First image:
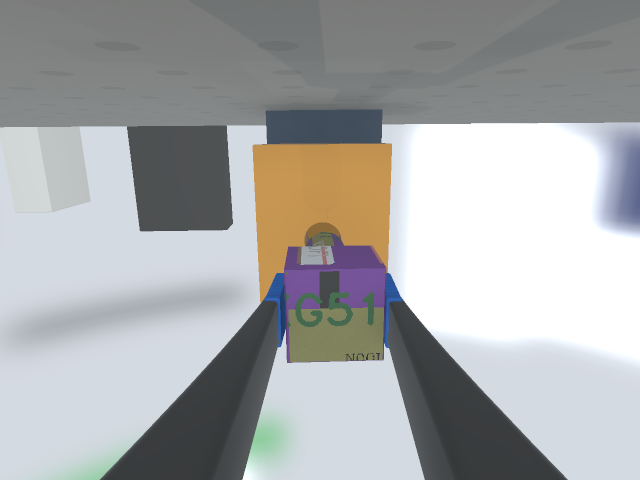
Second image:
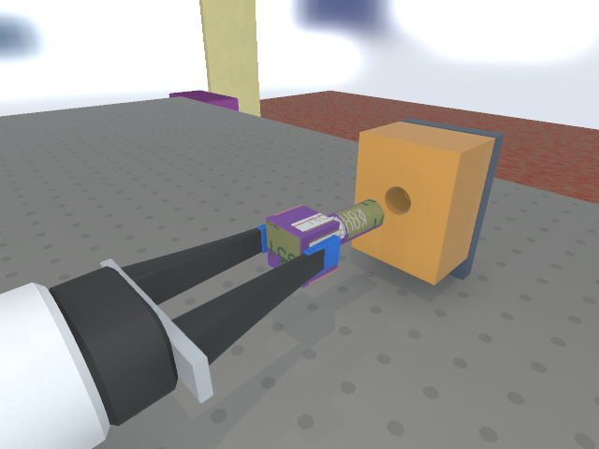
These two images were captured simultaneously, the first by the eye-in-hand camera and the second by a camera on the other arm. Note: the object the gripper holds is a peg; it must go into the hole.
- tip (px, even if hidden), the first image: (324, 250)
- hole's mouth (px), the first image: (322, 240)
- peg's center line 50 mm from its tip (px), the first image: (330, 283)
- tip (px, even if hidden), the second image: (374, 212)
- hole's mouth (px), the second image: (397, 201)
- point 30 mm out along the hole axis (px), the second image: (373, 213)
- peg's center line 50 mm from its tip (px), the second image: (322, 235)
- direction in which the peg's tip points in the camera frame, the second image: [0.76, -0.30, 0.57]
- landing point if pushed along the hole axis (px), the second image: (395, 202)
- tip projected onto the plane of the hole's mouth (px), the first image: (325, 238)
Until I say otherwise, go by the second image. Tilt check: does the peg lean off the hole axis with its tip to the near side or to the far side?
near side
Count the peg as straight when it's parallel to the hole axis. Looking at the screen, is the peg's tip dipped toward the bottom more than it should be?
Yes
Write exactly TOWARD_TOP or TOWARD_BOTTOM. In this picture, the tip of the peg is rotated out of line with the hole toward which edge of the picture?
TOWARD_BOTTOM
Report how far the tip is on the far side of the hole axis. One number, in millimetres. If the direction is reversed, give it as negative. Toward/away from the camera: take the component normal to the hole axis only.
+2
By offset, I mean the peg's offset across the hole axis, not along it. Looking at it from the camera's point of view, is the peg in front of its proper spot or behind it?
behind
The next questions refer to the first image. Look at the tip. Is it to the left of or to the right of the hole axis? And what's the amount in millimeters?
right, 2 mm
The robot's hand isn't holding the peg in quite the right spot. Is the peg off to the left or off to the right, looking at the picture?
It's off to the right.
